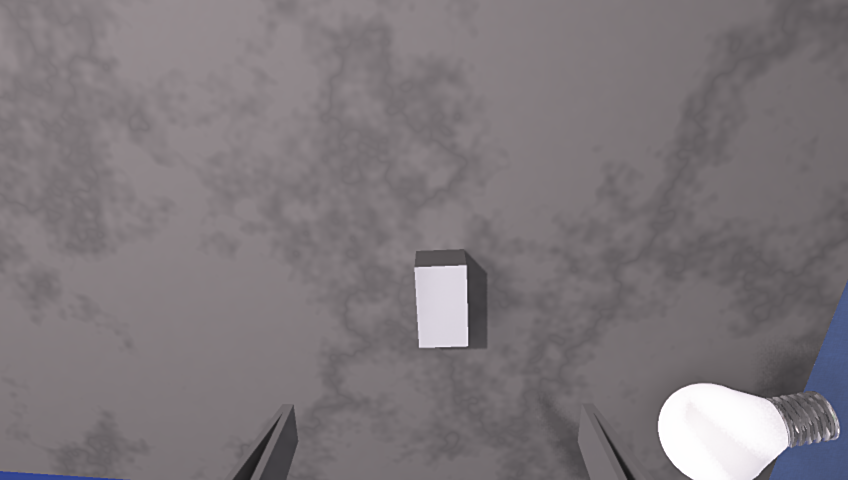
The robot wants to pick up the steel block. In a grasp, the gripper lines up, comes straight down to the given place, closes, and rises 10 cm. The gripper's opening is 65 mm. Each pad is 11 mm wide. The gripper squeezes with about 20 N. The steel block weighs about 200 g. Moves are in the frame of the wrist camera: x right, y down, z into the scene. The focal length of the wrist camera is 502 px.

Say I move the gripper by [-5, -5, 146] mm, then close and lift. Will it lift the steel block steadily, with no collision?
Yes

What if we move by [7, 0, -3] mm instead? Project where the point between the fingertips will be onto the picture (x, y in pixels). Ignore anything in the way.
[468, 427]
